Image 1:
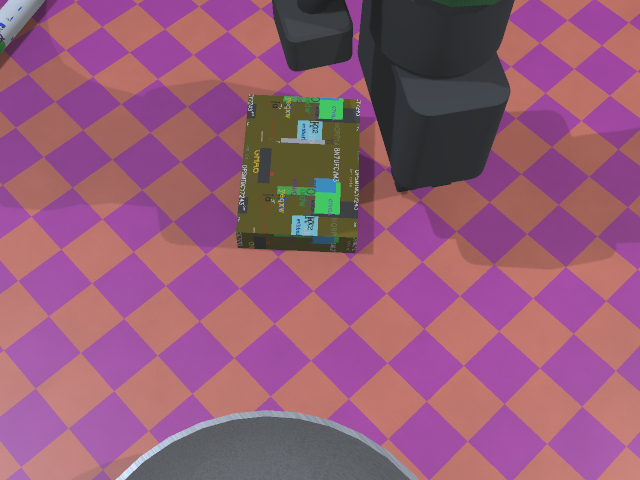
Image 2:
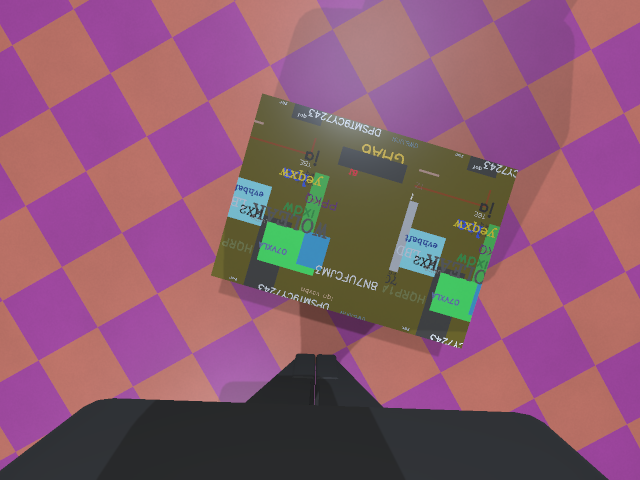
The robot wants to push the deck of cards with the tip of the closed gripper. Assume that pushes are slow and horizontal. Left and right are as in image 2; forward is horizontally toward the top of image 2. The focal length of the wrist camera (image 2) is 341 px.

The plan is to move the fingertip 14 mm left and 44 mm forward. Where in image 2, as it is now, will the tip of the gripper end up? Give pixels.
(281, 263)

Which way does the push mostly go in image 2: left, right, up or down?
up

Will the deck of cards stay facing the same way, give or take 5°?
No
